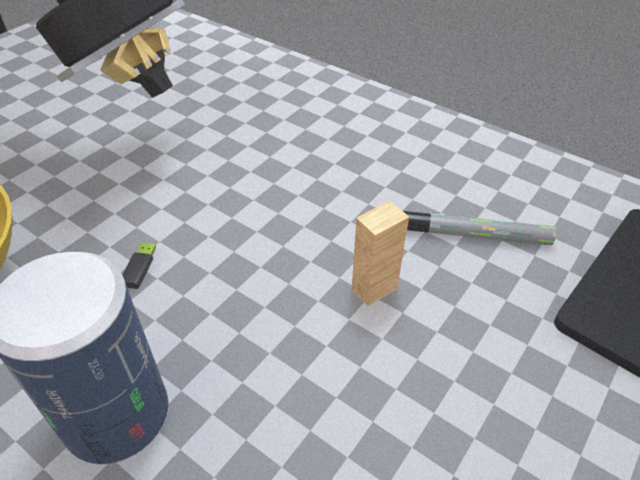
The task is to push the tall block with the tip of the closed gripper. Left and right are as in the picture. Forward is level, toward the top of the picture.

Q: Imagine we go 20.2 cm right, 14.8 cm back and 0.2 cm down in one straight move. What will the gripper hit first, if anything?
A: The tall block
